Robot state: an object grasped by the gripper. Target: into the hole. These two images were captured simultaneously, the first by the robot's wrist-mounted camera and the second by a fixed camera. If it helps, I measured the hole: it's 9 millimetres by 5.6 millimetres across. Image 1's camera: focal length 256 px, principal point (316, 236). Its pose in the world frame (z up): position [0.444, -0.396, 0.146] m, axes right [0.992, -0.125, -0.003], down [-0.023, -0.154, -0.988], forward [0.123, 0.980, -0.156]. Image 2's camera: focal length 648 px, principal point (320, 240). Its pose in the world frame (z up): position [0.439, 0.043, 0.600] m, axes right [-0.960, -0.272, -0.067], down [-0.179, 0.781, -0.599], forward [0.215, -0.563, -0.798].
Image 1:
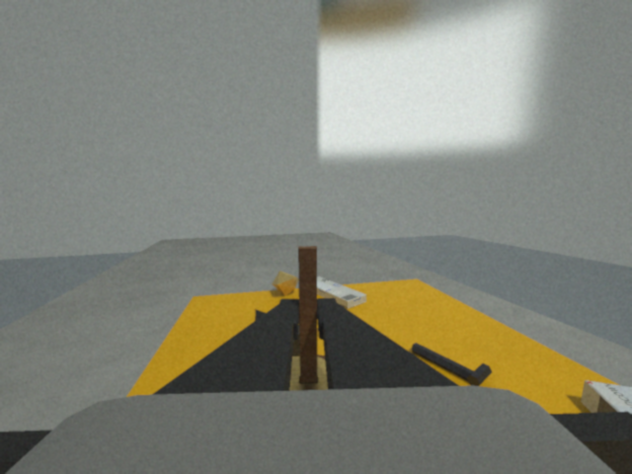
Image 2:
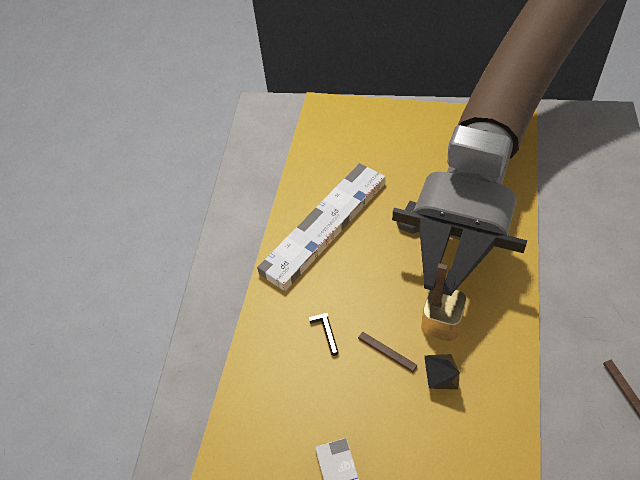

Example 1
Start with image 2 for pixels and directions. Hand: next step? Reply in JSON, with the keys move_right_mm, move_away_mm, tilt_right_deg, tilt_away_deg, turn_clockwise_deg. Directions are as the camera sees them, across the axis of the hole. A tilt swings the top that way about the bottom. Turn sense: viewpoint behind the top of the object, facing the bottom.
{"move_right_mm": 0.1, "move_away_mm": 0.1, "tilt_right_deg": 0, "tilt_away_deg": 0, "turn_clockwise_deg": 0}
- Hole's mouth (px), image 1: (308, 379)
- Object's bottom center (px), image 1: (308, 379)
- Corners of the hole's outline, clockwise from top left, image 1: (299, 375), (318, 375), (318, 383), (298, 384)
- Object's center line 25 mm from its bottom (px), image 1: (308, 329)
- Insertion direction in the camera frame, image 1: [0.00, 0.99, 0.16]
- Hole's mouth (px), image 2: (437, 303)
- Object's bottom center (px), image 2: (437, 303)
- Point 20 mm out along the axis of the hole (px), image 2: (438, 292)
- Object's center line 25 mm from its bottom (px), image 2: (439, 289)
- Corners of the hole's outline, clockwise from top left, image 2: (433, 299), (442, 302), (440, 307), (431, 304)
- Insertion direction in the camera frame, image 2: [0.07, 0.60, 0.80]
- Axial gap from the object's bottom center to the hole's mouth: 0.1 mm
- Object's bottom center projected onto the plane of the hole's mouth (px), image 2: (437, 303)
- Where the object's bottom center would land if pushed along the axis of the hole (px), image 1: (308, 379)
